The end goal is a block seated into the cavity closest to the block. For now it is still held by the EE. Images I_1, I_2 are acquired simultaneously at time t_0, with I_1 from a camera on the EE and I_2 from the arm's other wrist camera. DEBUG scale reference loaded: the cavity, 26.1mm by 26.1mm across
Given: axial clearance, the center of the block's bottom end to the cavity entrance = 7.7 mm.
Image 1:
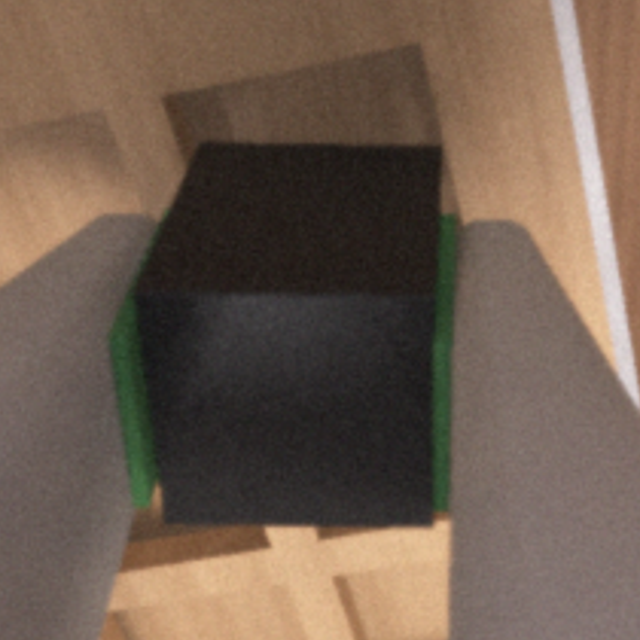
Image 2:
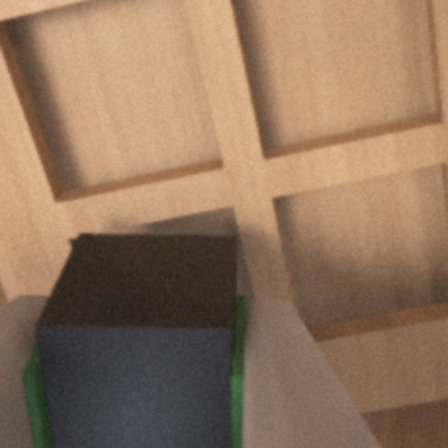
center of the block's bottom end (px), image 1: x=325, y=250
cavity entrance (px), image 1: x=324, y=190
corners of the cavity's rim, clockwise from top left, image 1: x=160, y=96, x=420, y=42, x=476, y=276, x=240, y=320
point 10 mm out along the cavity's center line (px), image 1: x=314, y=235
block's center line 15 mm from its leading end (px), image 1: x=309, y=331
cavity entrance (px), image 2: x=171, y=297
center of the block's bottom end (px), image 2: x=161, y=303
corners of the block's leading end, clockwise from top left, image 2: x=79, y=232, x=237, y=235, x=236, y=368, x=92, y=365
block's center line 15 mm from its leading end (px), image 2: x=150, y=354
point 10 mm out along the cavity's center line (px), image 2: x=166, y=326
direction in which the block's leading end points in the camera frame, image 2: [0.01, -0.53, 0.85]
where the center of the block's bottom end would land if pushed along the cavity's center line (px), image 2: x=166, y=281
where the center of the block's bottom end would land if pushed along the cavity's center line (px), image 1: x=333, y=214
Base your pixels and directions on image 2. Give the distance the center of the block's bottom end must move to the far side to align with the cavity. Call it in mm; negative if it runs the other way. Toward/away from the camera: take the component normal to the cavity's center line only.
3
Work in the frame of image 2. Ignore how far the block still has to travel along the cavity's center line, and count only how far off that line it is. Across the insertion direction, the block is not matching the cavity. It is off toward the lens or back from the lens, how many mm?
Toward the lens, 3 mm.
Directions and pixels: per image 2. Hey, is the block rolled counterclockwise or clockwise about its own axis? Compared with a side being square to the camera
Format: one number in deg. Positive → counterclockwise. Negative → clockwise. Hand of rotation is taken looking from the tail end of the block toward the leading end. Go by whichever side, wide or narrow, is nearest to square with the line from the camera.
13
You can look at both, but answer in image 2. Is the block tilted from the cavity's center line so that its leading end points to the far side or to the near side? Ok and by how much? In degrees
0°
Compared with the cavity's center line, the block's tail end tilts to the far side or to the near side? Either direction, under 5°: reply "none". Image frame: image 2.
none
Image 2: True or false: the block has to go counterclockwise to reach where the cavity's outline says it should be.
True.
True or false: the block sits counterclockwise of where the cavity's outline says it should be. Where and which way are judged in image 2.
False.
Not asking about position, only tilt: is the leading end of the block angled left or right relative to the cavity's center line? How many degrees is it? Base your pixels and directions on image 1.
0°
